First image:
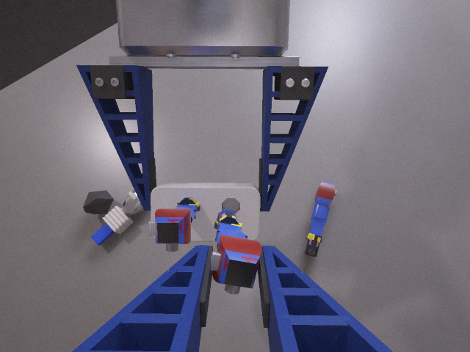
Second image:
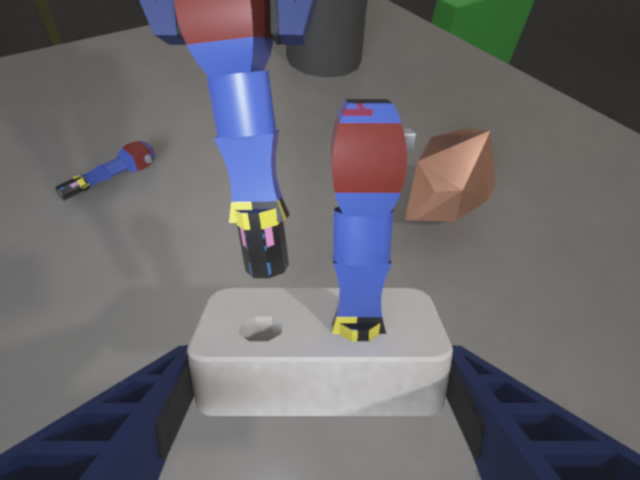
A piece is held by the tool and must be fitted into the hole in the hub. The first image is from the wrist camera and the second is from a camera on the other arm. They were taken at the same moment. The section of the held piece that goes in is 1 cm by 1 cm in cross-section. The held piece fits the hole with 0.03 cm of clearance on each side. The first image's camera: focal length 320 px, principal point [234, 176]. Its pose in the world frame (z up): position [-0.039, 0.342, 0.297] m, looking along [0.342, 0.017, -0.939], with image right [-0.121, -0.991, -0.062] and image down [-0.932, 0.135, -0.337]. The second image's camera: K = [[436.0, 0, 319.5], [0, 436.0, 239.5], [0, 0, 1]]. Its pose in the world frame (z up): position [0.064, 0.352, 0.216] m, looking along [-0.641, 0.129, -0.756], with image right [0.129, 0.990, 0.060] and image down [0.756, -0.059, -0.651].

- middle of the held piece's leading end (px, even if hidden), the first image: [226, 218]
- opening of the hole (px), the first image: [230, 207]
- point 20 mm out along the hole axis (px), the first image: [230, 214]
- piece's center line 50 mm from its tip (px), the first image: [234, 252]
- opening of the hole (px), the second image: [261, 328]
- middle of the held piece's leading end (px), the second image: [267, 269]
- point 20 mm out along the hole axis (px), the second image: [256, 257]
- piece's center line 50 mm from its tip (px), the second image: [233, 48]
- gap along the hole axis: 15 mm
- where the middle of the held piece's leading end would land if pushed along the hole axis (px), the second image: [270, 321]
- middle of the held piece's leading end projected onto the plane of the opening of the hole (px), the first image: [227, 212]
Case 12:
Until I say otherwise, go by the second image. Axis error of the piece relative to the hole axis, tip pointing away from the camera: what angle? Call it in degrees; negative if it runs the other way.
-3
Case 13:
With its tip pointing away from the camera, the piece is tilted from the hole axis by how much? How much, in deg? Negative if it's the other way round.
-3
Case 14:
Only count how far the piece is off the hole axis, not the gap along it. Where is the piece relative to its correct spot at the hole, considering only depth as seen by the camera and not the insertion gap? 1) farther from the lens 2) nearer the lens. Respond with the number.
1
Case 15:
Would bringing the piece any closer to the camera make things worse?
No
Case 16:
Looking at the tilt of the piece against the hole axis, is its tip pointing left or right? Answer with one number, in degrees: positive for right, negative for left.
5
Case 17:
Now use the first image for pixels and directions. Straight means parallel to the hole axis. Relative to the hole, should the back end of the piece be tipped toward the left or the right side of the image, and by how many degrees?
Toward the left side, 5 degrees
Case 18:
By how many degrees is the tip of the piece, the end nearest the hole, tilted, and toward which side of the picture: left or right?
5° to the left
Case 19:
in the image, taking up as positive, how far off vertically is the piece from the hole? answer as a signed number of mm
-3 mm
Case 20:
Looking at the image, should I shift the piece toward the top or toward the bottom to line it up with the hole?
Shift it toward the top of the image.
